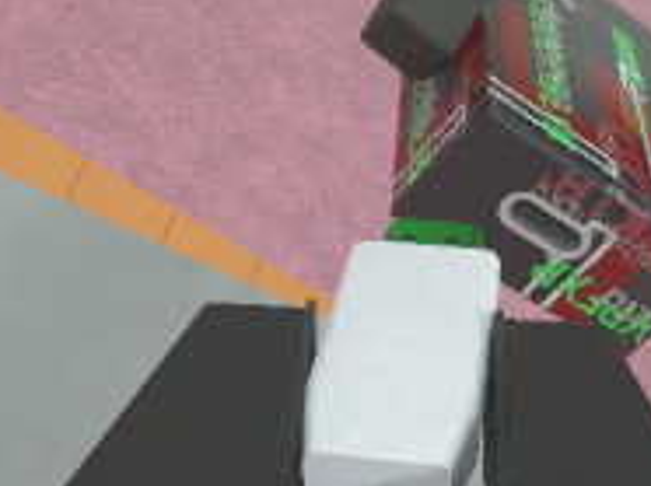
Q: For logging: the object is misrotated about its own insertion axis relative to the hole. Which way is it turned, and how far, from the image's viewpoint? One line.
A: counterclockwise 36 degrees

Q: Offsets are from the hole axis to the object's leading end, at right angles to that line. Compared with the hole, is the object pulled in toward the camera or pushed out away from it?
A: Pulled in

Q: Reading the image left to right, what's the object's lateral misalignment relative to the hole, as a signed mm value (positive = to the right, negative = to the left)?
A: -10.1 mm

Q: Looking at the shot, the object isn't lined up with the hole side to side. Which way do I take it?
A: Right

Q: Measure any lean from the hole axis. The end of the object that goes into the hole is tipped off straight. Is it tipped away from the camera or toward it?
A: away

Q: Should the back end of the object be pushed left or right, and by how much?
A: Right, 6°
